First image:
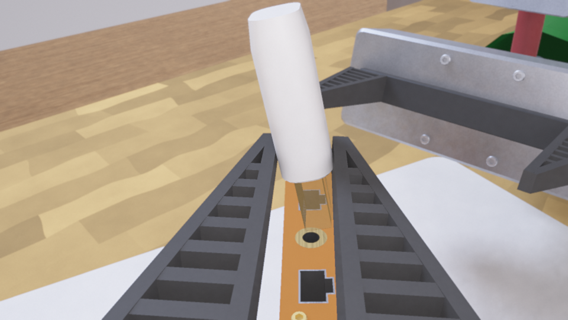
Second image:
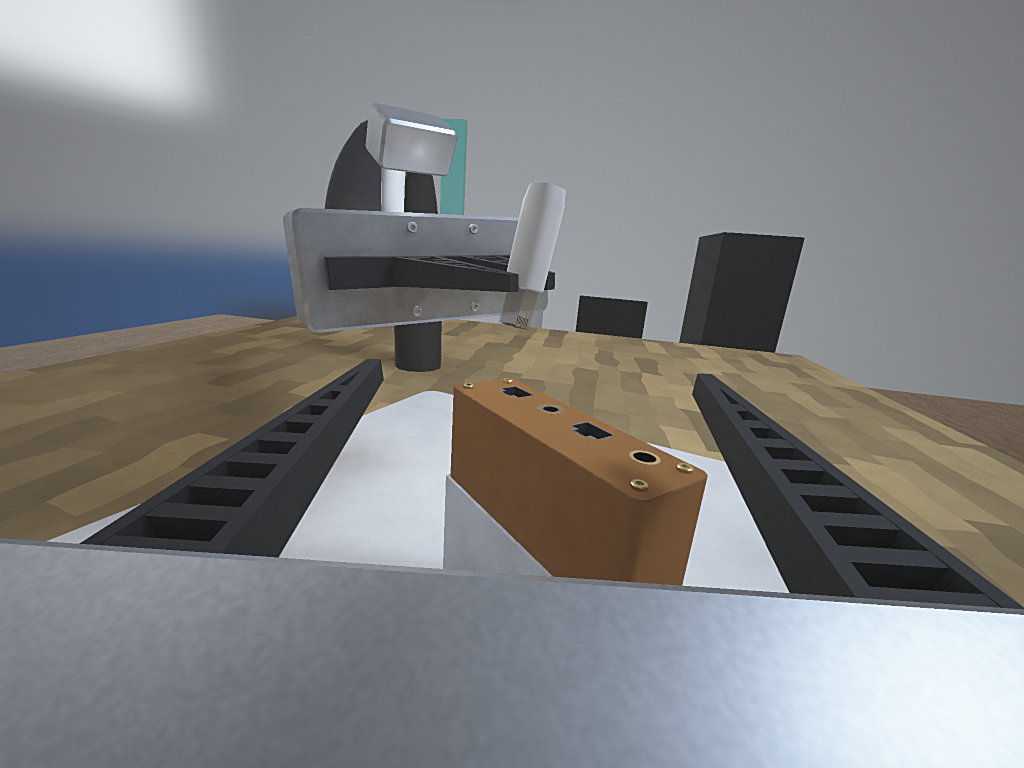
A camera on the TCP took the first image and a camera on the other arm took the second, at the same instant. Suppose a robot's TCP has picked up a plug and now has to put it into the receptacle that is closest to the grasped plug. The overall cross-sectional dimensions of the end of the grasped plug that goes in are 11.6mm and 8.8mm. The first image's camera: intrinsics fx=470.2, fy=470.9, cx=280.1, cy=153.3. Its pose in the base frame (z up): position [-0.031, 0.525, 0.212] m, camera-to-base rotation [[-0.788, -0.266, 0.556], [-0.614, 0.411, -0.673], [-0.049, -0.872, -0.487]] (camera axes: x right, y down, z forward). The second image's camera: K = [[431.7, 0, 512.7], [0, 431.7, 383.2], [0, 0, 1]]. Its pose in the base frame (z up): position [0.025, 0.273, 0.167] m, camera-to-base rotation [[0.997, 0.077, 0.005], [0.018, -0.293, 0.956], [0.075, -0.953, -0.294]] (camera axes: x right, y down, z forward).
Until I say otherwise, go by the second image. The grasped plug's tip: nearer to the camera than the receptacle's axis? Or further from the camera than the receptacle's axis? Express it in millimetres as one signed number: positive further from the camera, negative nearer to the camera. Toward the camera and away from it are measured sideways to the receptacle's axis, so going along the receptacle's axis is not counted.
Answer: 1.3
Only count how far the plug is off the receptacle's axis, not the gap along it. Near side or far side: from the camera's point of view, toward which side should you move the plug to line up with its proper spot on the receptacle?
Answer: Near side
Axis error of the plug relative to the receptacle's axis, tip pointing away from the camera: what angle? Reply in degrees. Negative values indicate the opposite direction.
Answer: -4
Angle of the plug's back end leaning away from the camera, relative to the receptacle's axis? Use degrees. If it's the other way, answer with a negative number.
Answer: 4
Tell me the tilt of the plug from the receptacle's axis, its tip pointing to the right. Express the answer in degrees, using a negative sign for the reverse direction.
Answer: -9
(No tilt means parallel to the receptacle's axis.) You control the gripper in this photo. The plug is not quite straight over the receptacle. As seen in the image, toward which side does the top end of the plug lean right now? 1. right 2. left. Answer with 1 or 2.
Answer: 1
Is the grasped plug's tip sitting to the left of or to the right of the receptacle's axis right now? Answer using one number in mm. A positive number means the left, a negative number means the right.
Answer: 3.3
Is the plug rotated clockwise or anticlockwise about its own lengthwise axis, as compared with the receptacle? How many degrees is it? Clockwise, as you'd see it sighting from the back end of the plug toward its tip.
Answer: 2° clockwise
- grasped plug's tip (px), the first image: [318, 216]
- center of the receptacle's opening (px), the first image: [312, 285]
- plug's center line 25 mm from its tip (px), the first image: [299, 129]
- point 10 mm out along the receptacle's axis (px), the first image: [312, 259]
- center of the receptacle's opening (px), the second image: [517, 391]
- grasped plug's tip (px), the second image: [514, 325]
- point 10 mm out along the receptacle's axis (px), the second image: [518, 368]
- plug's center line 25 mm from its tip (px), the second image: [529, 262]
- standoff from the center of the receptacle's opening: 27.2 mm
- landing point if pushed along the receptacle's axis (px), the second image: [509, 390]
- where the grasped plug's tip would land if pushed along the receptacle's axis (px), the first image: [319, 293]
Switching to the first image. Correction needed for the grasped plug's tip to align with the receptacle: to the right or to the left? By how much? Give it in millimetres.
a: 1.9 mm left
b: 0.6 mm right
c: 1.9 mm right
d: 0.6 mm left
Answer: a
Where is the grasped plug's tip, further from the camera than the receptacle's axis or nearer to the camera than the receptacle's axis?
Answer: nearer
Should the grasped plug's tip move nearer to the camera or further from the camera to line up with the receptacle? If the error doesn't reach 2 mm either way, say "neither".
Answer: further
